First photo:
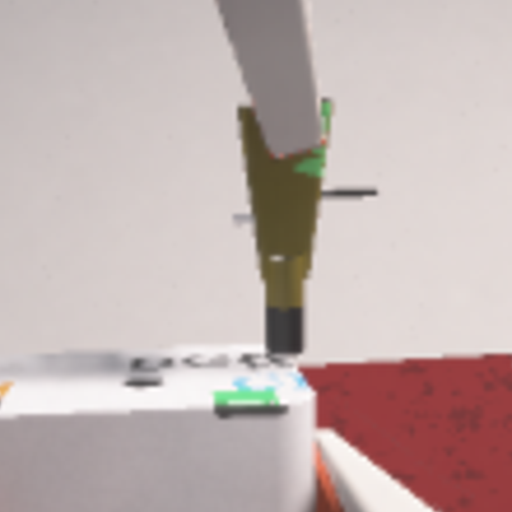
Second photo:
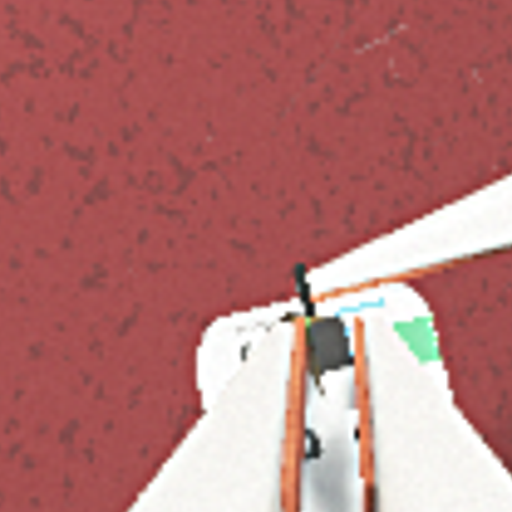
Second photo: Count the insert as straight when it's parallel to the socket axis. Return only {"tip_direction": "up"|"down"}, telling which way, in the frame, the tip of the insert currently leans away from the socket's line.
{"tip_direction": "down"}
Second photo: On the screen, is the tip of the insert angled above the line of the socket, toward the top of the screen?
No
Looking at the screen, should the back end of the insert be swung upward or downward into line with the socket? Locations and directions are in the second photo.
downward
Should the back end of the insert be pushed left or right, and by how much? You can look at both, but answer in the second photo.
Left, 7°
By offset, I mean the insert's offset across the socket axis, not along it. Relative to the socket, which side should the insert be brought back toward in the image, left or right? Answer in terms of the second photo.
Right
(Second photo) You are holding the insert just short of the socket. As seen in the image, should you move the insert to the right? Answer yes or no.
Yes
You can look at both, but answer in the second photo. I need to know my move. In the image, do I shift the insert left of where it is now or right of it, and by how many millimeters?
Right of it, 11.0 mm
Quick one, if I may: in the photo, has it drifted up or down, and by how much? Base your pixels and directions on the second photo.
Up, 15.0 mm
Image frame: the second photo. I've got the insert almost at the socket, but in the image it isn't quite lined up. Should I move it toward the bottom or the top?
bottom
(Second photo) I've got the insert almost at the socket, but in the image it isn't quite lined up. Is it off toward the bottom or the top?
top
